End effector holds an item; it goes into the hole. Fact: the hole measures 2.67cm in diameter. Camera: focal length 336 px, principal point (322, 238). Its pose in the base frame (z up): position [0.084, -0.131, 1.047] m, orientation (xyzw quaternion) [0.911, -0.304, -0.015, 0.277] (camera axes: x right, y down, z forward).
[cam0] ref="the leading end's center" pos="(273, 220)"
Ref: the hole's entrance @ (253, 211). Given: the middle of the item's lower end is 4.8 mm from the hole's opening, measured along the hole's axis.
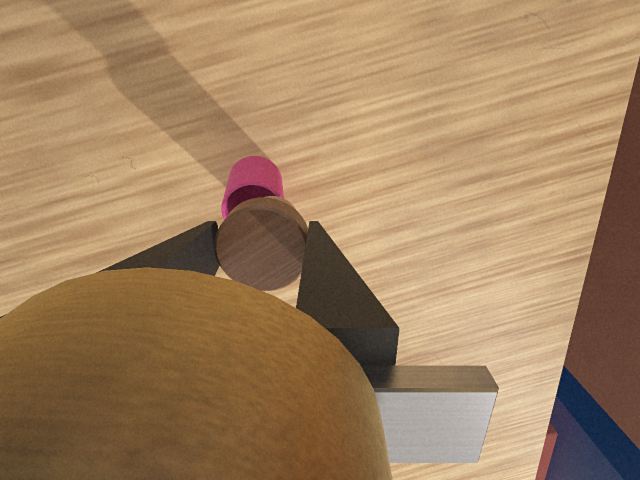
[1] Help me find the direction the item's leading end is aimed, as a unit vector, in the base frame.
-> [0.04, -0.19, -0.98]
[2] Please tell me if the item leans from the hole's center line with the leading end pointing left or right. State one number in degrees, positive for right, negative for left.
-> 9
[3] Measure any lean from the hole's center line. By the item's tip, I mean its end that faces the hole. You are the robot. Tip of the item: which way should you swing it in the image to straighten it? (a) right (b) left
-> b
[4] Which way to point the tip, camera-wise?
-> Toward the camera.
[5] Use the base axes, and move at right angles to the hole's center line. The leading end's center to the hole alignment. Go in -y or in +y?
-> +y
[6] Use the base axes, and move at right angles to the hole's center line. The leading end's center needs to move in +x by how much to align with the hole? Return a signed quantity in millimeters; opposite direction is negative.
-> -5.7
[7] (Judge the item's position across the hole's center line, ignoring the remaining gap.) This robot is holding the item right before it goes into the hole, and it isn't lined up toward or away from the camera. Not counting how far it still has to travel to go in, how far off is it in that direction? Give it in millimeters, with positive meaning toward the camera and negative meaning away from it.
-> -2.2 mm
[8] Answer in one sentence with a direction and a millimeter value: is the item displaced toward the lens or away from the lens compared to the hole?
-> It is displaced 2.2 mm away from the lens.
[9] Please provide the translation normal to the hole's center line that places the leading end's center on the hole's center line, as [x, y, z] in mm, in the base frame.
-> [-5.7, 7.8, 0.0]
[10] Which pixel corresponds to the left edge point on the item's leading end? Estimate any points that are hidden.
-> (248, 218)
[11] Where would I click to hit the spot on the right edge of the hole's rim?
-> (281, 212)
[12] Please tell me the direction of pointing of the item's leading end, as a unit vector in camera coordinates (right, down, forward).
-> [0.00, -0.40, 0.92]
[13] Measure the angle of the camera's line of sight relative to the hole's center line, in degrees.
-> 26
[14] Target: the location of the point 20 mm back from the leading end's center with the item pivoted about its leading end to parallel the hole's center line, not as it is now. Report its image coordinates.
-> (274, 242)
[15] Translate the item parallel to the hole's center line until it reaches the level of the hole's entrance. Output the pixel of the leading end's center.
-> (273, 215)
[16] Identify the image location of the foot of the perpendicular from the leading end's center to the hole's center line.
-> (253, 215)
